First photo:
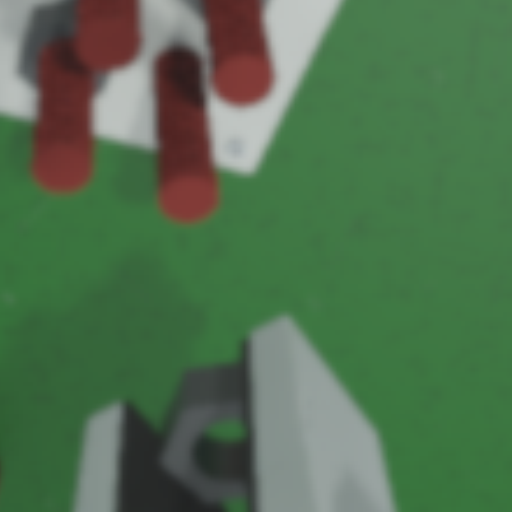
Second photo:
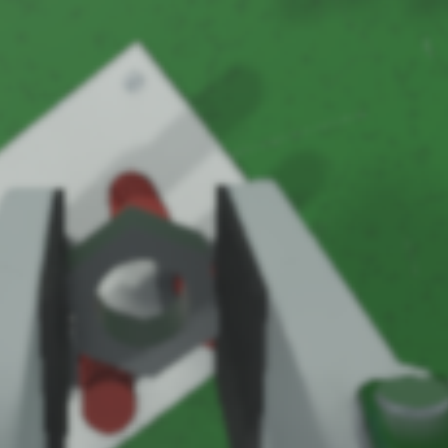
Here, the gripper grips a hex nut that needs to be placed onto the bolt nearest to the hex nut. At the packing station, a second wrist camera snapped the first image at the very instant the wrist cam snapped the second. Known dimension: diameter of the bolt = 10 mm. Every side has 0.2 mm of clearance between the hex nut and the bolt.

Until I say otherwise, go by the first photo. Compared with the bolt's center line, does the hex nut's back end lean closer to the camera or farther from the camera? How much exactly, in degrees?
closer, 9°
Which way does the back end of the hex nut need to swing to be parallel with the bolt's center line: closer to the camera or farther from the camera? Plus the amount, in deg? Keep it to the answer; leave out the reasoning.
farther, 9°
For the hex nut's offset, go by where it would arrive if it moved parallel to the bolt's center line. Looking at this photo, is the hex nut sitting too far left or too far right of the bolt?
It's sitting too far right.
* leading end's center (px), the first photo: (230, 409)
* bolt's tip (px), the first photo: (189, 200)
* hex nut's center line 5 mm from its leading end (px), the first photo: (231, 434)
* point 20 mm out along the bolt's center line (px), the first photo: (196, 285)
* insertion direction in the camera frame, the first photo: [-0.15, -0.76, 0.63]
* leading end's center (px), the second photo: (140, 277)
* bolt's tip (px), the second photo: (142, 226)
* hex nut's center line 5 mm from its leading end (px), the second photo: (141, 293)
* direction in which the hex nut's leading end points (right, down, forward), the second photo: [0.02, -0.31, 0.95]
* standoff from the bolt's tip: 45.0 mm
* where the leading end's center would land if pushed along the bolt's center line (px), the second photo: (125, 219)
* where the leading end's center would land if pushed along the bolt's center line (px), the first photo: (207, 197)
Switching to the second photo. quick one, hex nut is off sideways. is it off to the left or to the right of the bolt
to the left
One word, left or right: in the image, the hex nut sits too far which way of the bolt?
left
